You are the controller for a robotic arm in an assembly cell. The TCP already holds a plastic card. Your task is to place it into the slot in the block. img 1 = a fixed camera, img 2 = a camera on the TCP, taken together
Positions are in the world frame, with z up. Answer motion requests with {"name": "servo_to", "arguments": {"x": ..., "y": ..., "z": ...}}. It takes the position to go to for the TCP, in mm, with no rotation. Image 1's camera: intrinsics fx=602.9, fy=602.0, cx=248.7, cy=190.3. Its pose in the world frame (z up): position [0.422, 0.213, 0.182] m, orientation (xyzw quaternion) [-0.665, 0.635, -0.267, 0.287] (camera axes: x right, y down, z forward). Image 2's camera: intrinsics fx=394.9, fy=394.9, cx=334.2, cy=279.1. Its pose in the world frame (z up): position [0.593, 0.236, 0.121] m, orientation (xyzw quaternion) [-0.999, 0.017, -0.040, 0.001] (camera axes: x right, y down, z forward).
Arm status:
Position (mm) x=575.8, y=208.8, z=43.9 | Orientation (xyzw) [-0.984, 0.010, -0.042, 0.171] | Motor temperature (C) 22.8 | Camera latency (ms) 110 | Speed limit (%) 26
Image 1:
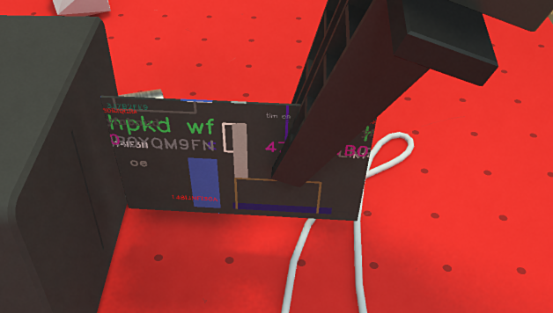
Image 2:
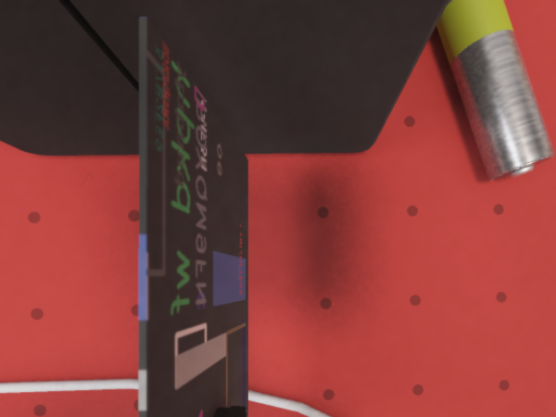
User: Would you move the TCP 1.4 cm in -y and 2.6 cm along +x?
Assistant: {"name": "servo_to", "arguments": {"x": 601.8, "y": 194.8, "z": 43.9}}
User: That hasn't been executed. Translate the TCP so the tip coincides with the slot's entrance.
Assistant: {"name": "servo_to", "arguments": {"x": 561.1, "y": 215.4, "z": 39.4}}
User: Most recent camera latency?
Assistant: 110 ms
